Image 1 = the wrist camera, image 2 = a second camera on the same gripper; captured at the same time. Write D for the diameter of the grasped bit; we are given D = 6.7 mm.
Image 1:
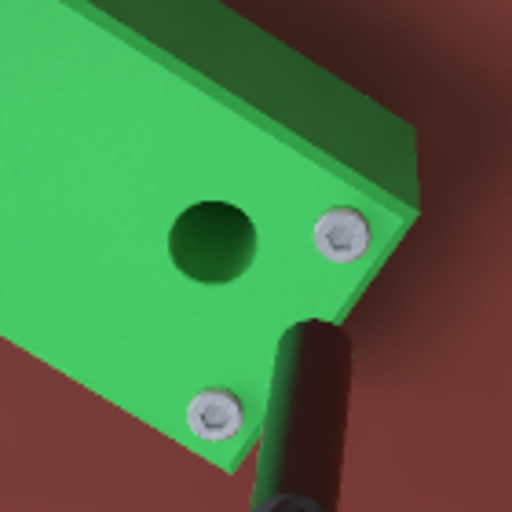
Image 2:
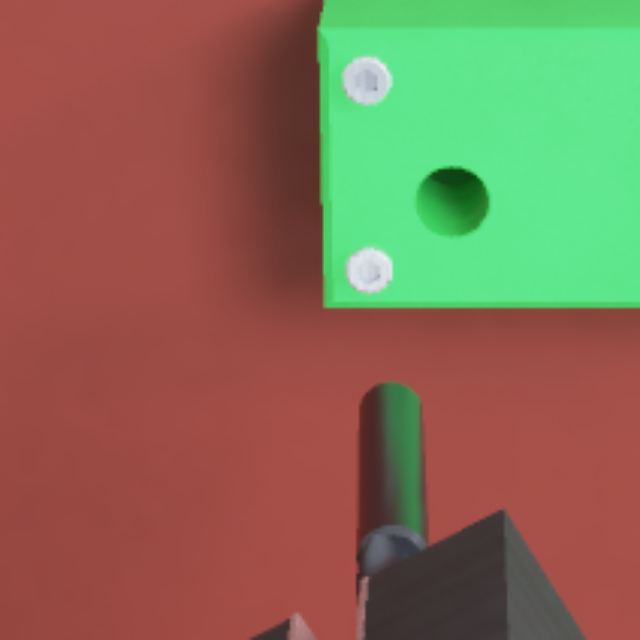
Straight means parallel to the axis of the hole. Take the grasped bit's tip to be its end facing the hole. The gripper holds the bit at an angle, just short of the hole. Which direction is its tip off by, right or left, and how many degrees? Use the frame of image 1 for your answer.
Right, 2 degrees
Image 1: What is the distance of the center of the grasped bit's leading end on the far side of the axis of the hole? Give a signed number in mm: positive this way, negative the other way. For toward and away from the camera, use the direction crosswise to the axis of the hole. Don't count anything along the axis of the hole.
-5.3
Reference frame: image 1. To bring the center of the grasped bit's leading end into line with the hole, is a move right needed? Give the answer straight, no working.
no
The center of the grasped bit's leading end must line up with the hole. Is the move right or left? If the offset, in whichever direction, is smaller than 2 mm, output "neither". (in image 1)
left
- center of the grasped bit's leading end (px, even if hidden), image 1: (315, 352)
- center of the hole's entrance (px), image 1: (213, 243)
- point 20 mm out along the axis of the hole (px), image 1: (204, 317)
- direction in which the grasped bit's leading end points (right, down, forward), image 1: [0.07, -0.42, 0.90]
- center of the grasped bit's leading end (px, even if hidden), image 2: (390, 409)
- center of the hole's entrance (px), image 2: (452, 203)
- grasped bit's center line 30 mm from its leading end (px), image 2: (392, 529)
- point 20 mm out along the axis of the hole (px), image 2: (451, 259)
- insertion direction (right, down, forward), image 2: [0.03, -0.42, 0.91]
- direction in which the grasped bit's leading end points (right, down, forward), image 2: [0.00, -0.40, 0.91]
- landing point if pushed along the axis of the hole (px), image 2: (399, 279)
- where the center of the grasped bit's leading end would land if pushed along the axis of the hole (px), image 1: (319, 199)
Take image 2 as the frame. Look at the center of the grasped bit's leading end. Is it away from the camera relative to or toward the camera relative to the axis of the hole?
away
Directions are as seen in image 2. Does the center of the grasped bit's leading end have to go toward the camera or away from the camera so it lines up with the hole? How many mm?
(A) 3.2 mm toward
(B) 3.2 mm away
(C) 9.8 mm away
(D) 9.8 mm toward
D
